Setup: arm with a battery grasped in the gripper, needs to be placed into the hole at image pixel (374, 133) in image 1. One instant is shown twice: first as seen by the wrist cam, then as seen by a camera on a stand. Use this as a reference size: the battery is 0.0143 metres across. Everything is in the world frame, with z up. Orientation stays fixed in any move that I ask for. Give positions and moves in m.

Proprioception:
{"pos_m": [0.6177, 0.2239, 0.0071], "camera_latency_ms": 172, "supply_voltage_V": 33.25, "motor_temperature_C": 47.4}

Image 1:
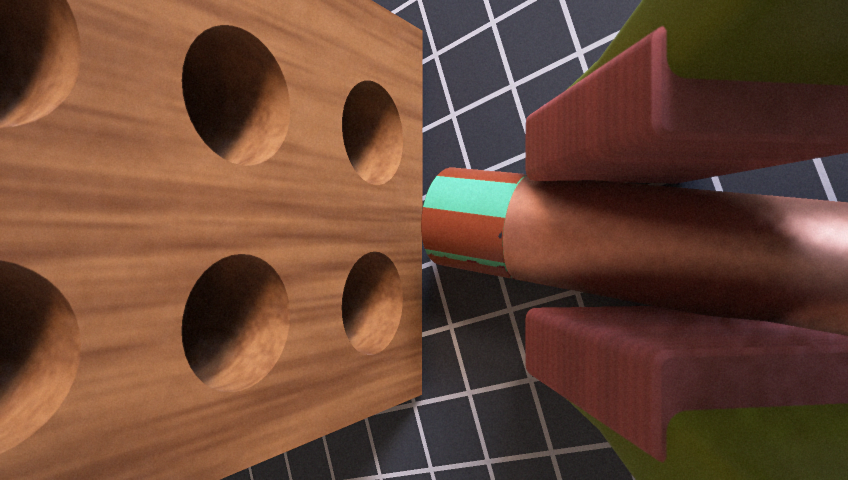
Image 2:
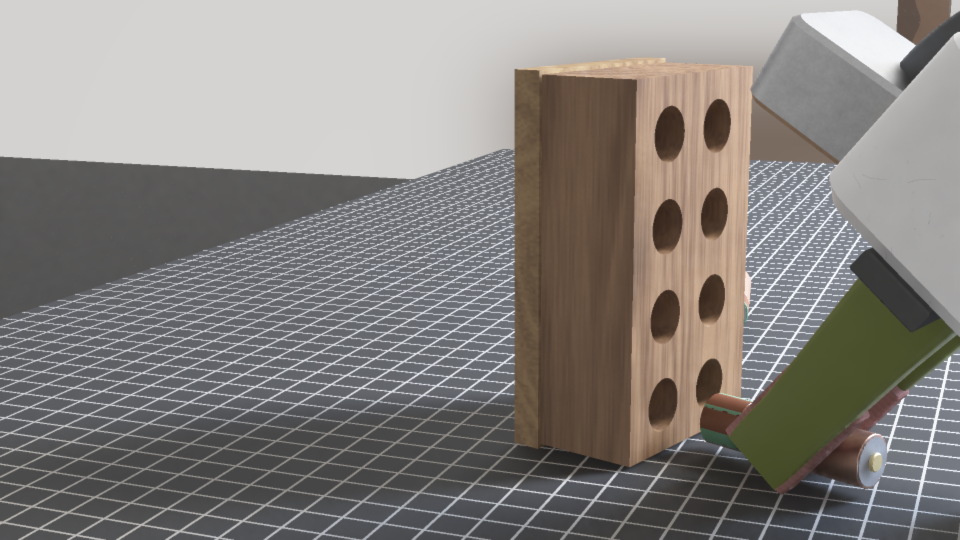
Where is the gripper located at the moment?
[0.6177, 0.2239, 0.0071]
